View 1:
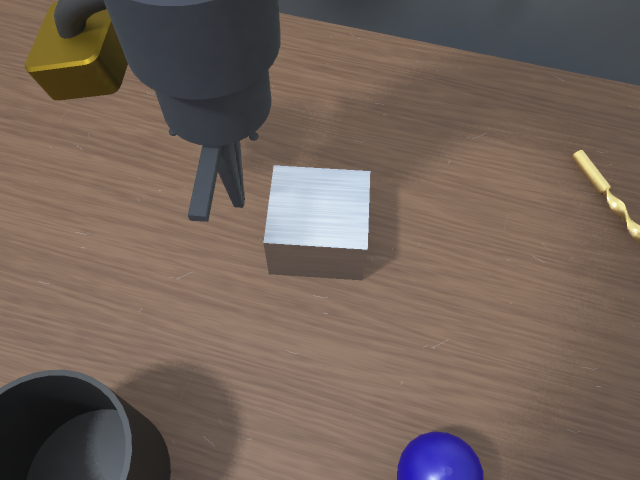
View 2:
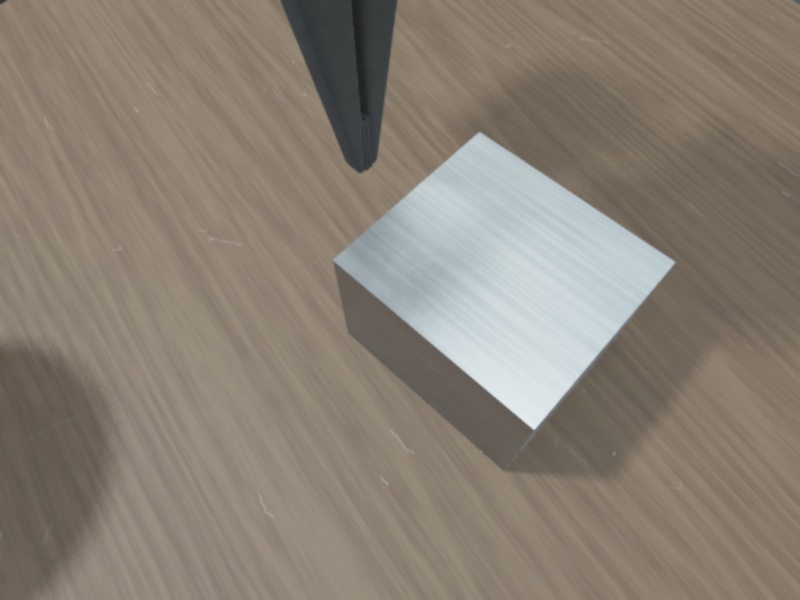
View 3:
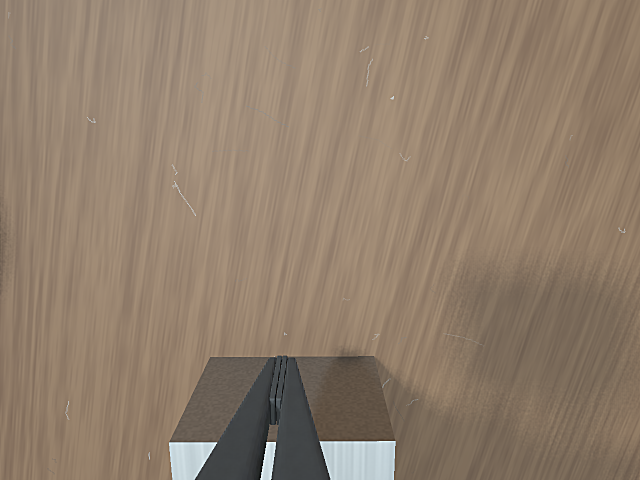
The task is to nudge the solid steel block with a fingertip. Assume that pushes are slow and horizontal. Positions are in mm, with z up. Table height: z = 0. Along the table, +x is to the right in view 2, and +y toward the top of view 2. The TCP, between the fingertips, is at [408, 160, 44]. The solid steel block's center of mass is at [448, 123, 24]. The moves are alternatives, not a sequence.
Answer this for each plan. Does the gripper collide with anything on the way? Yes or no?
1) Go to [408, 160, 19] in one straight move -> No
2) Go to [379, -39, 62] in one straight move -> Yes
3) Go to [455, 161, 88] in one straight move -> No
